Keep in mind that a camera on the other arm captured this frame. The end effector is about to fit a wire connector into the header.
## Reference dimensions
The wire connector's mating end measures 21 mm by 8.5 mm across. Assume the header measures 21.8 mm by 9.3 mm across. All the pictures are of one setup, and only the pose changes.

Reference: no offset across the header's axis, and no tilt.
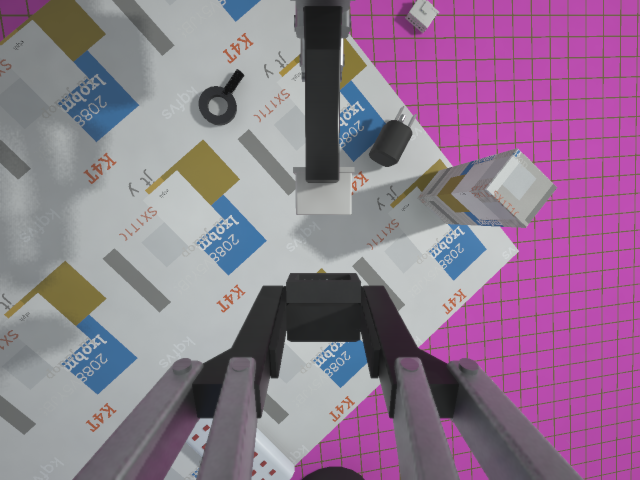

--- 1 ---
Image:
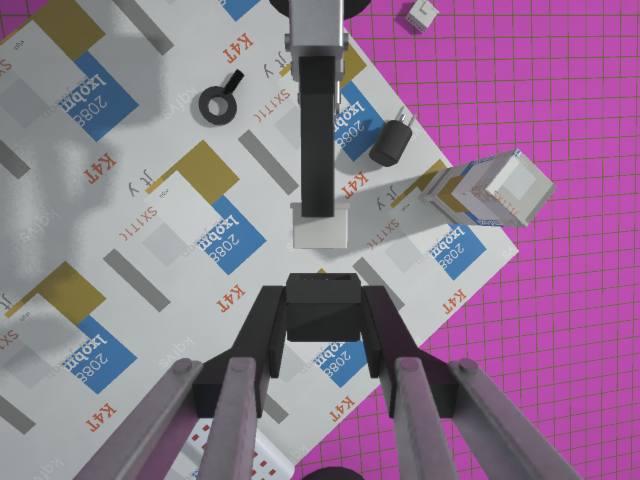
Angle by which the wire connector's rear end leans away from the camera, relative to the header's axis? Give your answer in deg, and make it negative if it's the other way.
-2.9
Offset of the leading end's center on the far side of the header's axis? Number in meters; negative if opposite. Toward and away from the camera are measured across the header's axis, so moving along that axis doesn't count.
0.002
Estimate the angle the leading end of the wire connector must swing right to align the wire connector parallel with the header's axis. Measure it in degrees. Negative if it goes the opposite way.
0.0

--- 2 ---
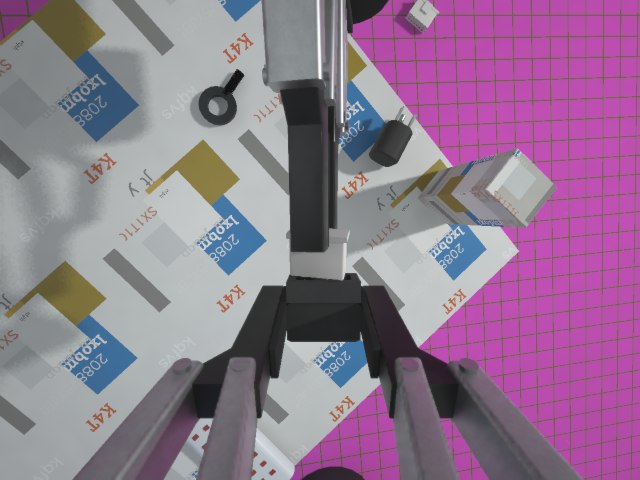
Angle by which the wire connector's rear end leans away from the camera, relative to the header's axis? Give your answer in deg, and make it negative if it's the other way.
-14.2
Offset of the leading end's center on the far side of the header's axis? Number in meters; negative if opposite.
0.000
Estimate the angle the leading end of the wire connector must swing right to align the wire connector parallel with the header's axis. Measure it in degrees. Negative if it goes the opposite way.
0.3

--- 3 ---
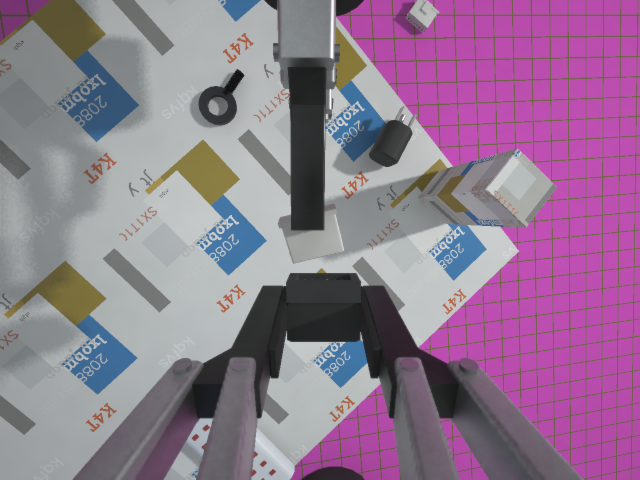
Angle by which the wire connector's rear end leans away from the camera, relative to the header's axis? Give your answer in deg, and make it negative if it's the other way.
-13.8
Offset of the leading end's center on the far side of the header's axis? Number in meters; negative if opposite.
0.003
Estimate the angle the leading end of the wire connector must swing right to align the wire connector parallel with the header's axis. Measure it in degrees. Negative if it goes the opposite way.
-14.3

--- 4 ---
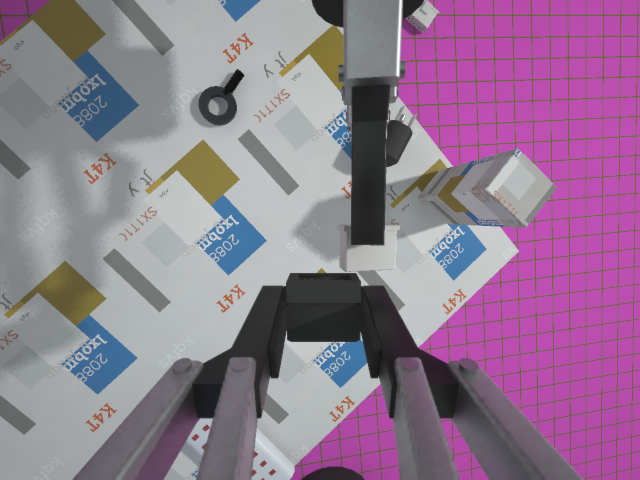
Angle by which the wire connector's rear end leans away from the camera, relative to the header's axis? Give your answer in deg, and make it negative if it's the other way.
0.0
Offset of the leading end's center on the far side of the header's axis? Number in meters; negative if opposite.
0.003
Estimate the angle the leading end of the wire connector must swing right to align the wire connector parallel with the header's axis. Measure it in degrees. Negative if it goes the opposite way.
0.0

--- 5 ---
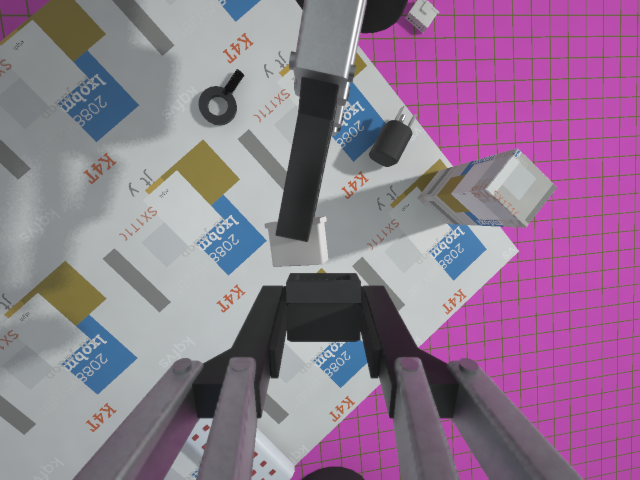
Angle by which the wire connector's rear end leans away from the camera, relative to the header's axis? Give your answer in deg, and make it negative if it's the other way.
-0.3
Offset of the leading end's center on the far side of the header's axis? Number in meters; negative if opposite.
0.001
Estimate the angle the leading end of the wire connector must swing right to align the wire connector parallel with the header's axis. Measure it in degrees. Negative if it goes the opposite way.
-6.5

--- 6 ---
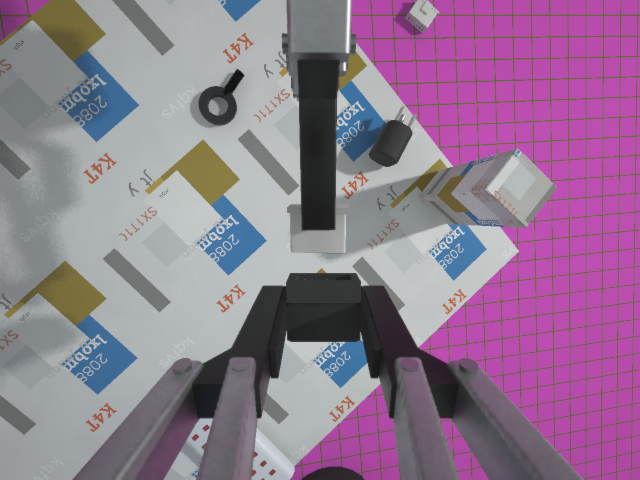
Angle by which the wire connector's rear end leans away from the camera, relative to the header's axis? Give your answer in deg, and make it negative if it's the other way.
-8.6
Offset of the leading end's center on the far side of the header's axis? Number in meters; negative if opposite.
0.000
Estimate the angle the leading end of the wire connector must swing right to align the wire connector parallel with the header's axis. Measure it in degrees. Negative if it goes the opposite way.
-0.2

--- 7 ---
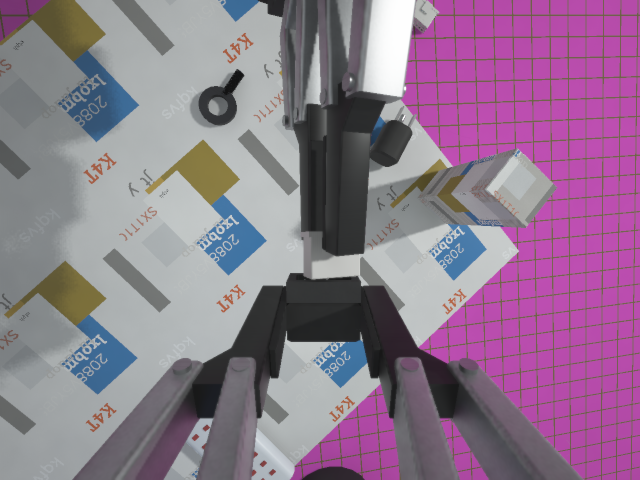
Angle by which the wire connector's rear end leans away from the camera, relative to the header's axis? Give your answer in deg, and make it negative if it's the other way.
4.9
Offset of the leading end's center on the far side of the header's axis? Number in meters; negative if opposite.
-0.002
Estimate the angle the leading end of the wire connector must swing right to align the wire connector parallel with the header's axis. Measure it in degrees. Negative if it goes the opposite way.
-0.4
